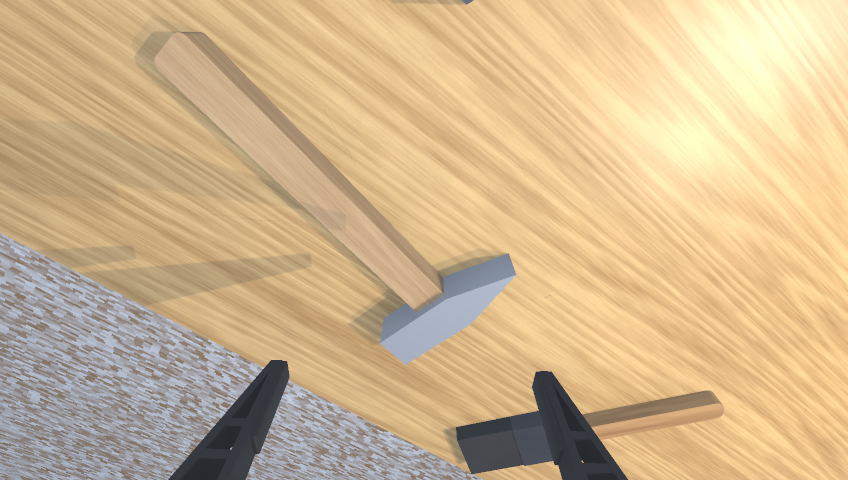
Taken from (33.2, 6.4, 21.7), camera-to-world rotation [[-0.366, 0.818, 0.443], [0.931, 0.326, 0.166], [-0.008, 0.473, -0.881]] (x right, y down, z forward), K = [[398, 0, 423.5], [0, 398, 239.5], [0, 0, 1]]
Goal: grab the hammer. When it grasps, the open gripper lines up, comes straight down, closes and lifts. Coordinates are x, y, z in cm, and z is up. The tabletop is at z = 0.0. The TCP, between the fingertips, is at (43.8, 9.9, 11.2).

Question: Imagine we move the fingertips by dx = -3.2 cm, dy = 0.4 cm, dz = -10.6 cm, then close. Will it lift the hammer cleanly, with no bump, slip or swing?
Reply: No

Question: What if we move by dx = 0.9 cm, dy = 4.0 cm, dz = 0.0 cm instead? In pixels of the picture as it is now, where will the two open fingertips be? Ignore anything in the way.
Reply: (385, 412) and (612, 421)

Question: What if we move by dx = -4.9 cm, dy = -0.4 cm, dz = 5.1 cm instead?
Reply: (243, 392) and (697, 410)

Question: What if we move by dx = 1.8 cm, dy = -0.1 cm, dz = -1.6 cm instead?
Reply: (288, 368) and (501, 377)
